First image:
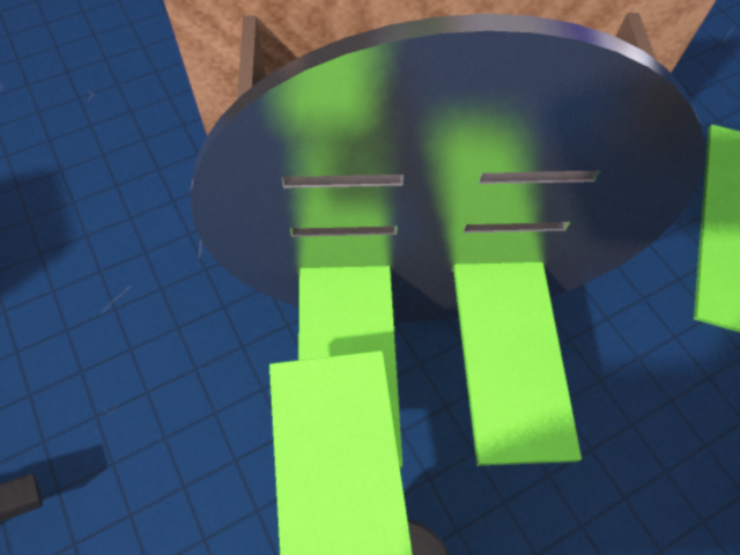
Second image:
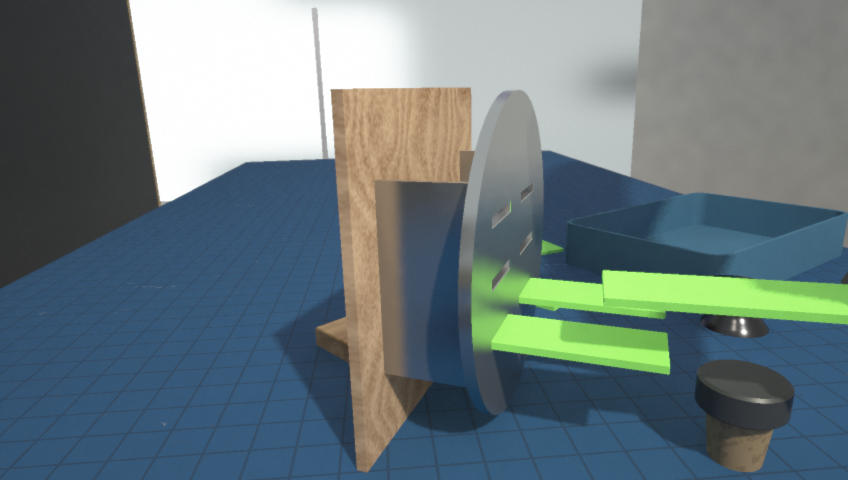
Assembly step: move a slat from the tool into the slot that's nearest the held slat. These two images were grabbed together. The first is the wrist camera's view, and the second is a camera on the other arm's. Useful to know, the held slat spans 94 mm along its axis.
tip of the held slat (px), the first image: (326, 358)
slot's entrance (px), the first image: (344, 231)
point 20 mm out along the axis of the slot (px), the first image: (346, 301)
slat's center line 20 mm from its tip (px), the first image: (335, 445)
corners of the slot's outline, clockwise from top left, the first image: (291, 229), (395, 226), (395, 233), (292, 236)
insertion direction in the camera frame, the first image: [-0.04, -0.89, 0.45]
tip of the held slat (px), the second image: (602, 287)
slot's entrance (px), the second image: (501, 274)
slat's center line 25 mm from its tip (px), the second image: (686, 292)
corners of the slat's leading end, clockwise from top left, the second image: (602, 270), (603, 297), (603, 305), (602, 277)
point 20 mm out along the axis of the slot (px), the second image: (558, 279)
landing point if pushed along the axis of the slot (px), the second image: (498, 277)
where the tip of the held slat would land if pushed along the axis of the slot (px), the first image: (325, 230)

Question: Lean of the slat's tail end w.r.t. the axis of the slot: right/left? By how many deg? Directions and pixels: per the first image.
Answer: 5° right

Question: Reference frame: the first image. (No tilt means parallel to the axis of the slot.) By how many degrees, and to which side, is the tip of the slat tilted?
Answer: 5° to the left
